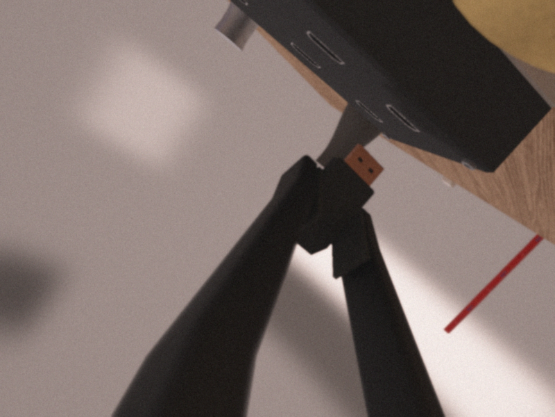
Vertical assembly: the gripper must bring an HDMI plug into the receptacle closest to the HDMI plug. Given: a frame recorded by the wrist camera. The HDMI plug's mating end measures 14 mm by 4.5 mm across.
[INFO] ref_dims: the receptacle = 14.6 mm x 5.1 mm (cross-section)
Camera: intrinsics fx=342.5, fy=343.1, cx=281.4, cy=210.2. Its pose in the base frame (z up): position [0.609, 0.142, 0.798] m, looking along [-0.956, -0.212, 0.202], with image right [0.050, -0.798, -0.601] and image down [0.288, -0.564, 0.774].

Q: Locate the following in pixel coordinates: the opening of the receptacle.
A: (401, 118)

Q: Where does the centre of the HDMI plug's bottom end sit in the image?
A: (370, 156)

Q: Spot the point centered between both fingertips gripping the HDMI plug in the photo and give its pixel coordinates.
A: (326, 197)

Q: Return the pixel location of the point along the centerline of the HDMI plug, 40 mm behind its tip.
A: (302, 235)

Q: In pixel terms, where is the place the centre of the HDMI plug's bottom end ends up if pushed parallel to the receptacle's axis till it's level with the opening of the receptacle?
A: (402, 116)

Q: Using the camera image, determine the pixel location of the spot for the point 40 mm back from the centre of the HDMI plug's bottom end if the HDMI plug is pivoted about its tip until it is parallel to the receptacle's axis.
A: (305, 235)

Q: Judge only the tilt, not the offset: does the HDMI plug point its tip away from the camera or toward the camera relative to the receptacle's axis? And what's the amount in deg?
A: Away, 12 deg

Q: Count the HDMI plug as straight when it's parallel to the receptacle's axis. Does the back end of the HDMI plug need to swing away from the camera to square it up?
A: Yes

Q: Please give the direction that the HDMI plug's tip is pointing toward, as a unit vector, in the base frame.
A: [-0.18, -0.09, -0.98]

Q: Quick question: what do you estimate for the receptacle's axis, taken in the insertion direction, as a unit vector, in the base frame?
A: [0.00, 0.00, -1.00]

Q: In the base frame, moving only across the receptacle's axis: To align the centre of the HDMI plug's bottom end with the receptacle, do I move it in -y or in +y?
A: -y

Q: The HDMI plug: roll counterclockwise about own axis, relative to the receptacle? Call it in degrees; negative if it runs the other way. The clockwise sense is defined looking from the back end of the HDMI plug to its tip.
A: 0
